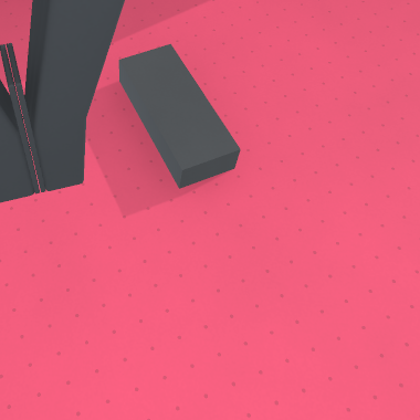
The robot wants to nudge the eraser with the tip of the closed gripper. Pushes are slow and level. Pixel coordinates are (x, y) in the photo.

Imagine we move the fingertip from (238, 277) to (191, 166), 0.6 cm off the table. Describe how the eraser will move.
It slides along with almost no turn.
